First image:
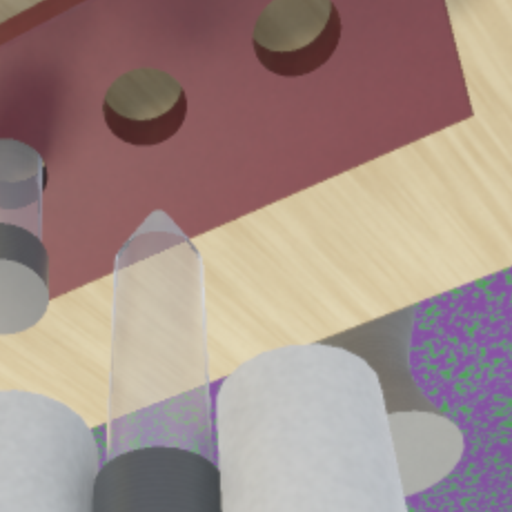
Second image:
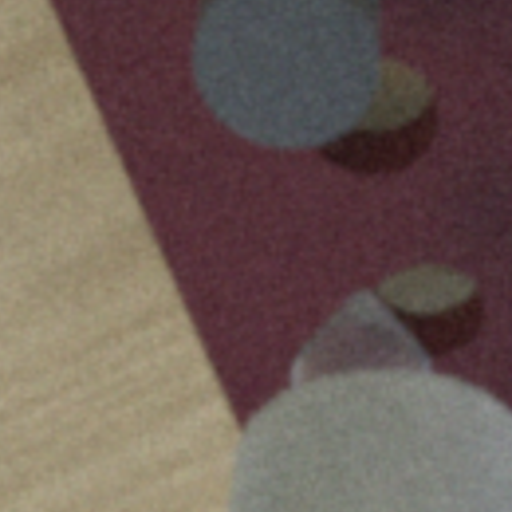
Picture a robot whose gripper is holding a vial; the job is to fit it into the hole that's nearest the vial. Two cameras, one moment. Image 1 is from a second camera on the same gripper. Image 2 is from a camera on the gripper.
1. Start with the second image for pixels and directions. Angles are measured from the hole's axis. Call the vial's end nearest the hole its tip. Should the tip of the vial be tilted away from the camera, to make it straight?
No
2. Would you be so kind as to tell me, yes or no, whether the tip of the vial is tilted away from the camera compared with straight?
Yes
